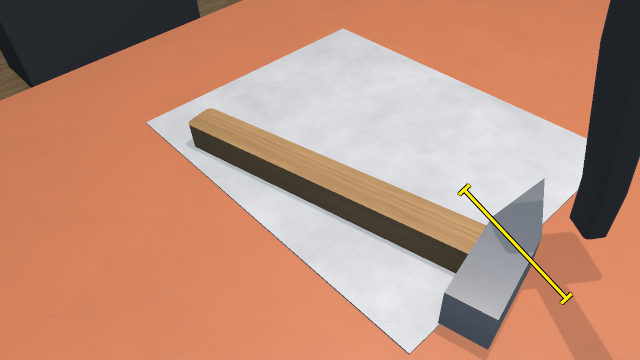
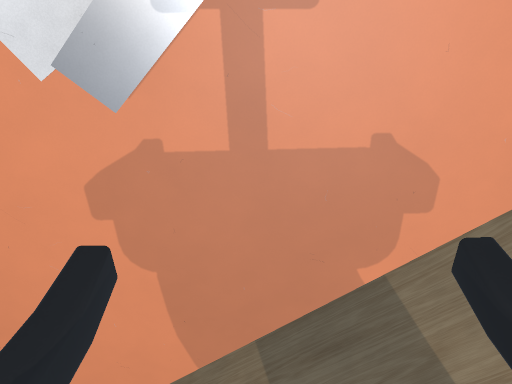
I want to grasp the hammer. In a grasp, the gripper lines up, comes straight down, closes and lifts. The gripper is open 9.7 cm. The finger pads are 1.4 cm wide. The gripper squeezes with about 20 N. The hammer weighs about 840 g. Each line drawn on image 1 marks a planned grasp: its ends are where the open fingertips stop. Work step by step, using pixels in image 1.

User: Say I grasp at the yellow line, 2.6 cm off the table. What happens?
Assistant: Open fingertips: (464, 189) and (566, 298)
Way in: clear.
The fingers overlap it by 0.5 cm from their tips.
Width at the pads: 3.9 cm
Once gripped, the pads press on it about 15° from head-on.
Weight: about 840 g
Center of mass: (473, 251), 2.1 cm horizontally from the middle of where it's gripped
That's more twist than the pads can resist.
Answer: It swings in the fingers, since they grip too far from its center of mass.
